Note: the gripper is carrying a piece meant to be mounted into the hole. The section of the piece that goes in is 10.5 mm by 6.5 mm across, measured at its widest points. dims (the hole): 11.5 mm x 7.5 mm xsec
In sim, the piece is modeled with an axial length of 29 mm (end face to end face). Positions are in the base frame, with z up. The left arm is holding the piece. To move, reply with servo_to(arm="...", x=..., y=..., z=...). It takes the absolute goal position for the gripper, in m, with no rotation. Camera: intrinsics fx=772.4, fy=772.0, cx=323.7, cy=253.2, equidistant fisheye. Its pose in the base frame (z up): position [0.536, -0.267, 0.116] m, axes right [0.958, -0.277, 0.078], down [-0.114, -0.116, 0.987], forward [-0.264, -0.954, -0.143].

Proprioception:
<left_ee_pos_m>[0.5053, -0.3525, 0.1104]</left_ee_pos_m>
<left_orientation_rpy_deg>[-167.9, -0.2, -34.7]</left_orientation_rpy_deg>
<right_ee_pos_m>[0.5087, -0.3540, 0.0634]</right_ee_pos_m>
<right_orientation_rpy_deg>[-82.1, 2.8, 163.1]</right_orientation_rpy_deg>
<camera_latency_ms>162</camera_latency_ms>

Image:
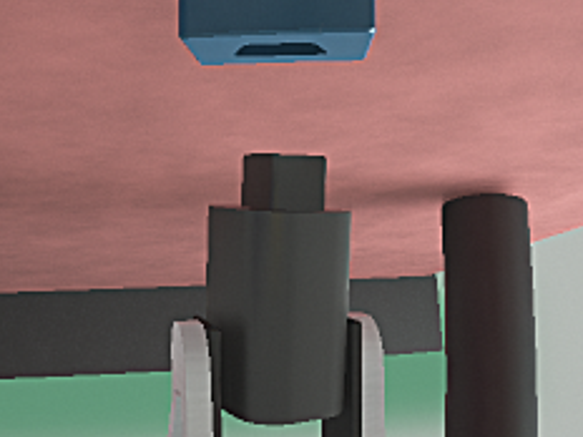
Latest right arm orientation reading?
[-82.1, 2.8, 163.1]
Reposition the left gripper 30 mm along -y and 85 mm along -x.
servo_to(arm="left", x=0.4203, y=-0.3825, z=0.1104)
